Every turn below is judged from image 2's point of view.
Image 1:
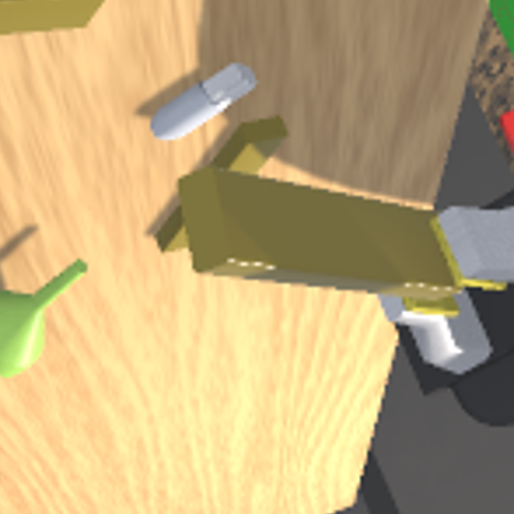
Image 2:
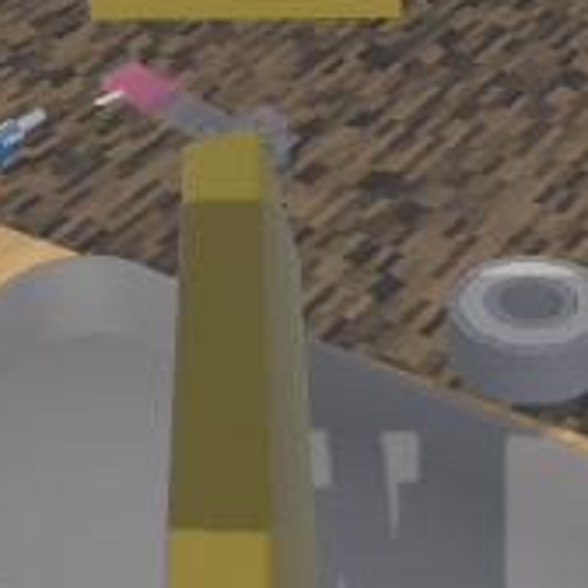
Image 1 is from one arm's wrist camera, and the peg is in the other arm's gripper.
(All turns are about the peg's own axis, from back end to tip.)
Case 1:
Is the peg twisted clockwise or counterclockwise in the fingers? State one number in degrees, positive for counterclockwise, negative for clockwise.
12
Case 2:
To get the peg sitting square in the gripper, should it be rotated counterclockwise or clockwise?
Clockwise
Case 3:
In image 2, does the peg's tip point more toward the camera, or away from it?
Away
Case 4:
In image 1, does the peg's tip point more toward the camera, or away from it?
Toward
